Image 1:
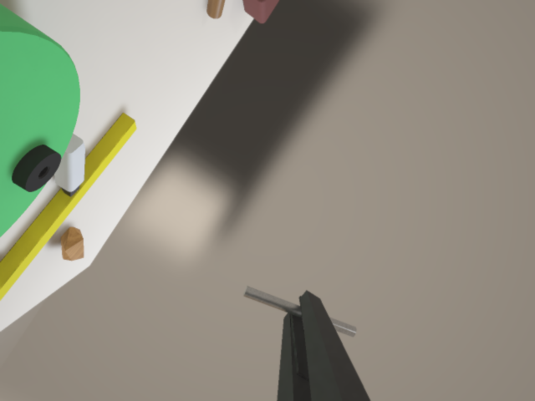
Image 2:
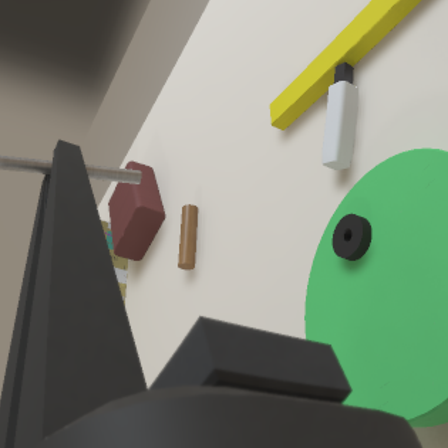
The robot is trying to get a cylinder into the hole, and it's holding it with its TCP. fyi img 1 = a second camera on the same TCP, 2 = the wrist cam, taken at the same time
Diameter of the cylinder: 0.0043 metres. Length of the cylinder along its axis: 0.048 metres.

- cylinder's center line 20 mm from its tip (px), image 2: [76, 170]

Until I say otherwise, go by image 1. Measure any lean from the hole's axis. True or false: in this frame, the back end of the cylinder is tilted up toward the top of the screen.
True

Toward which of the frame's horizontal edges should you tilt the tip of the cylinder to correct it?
Toward the top edge
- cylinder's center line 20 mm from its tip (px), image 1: [290, 308]
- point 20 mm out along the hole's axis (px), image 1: [92, 202]
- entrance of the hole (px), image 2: [347, 235]
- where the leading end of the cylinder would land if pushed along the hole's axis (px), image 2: [345, 244]
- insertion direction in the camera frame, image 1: [-0.82, -0.55, -0.15]
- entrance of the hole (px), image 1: [44, 172]
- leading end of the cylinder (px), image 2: [139, 177]
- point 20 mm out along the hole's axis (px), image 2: [308, 222]
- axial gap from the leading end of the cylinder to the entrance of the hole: 87 mm
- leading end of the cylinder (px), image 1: [245, 290]
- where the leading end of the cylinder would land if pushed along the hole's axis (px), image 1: [44, 167]

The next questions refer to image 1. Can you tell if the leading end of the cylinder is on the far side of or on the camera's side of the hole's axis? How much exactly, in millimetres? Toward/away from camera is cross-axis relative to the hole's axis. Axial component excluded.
3 mm to the camera's side

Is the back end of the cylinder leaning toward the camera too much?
Yes

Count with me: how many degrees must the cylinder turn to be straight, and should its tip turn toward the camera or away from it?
6 degrees, toward the camera.

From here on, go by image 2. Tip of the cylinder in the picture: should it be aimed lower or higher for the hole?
lower

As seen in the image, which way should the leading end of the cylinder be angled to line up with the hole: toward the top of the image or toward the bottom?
bottom
